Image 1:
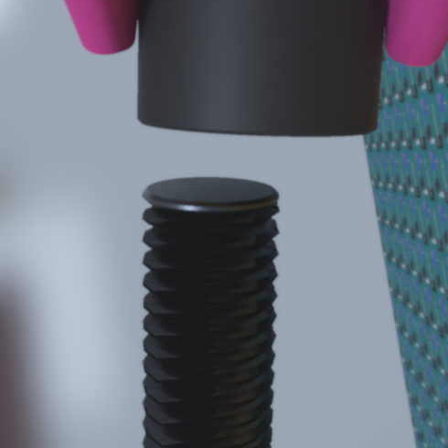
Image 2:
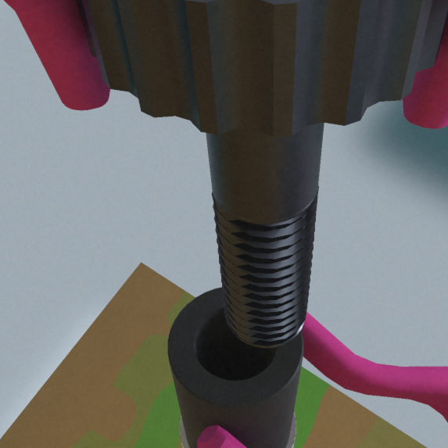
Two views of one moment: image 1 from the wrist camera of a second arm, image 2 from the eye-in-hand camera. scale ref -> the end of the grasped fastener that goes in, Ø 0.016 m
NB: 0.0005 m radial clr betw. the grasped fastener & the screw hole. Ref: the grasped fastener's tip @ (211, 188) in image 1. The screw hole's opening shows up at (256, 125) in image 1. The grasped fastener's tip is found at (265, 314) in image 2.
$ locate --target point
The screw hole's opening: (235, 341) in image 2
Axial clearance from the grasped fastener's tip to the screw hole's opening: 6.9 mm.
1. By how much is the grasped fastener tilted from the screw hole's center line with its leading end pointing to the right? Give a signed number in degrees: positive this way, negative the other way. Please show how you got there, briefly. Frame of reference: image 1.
Leading end at (211, 188)
30 mm back along its center line: (207, 429)
If it were straight, that would be at (203, 433)
The difference has a component of 3.7 px to the right
At about 8.24 px/mm, that's 3.7 / 8.24 = 0.4 mm
Its rear end leans asin(0.4 / 30) = 1° that way, so its leading end points to the left
Answer: -1
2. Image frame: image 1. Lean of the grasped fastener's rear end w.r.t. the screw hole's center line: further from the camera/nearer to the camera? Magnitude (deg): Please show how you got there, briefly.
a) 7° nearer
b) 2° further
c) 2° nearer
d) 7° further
Leading end at (211, 188)
30 mm back along its center line: (207, 429)
If it were straight, that would be at (203, 433)
The difference has a component of 3.7 px further from the camera
At about 4.34 px/mm, that's 3.7 / 4.34 = 0.9 mm
Its rear end leans asin(0.9 / 30) = 2° that way, so its leading end points nearer to the camera
Answer: b
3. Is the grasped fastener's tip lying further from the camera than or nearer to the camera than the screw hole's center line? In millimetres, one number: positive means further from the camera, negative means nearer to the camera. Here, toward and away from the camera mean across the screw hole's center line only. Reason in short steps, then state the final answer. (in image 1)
Image 1: leading end at (211, 188), screw hole at (256, 125)
Image 2: leading end at (265, 314), screw hole at (235, 341)
Let g be the gap along the axis, d the offset away from image 1's camera, and s the offset to the right in image 1
s ≈ -5.0 mm
In image 1 it looks 7.2 mm out along the axis: 1.0 g - 0.07 d = 7.2
In image 2 it looks 6.0 mm across the axis (right is positive): -0.82 d - 0.57 s = 6.0
Solving: g = 6.9 mm, d = -3.8 mm
Answer: -3.8
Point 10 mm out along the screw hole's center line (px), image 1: (253, 209)
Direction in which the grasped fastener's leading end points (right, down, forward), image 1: [0.02, -0.98, -0.20]
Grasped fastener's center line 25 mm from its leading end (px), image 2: (265, 233)
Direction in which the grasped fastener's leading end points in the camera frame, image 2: [0.03, 0.64, 0.77]
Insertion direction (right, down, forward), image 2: [0.00, 0.64, 0.77]
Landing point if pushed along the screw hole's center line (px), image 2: (264, 332)
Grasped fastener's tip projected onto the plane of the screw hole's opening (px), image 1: (213, 126)
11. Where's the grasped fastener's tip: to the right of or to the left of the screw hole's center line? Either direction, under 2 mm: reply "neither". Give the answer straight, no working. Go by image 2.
Right
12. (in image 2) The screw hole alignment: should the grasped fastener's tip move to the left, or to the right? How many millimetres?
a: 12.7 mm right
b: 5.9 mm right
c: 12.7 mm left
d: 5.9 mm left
d
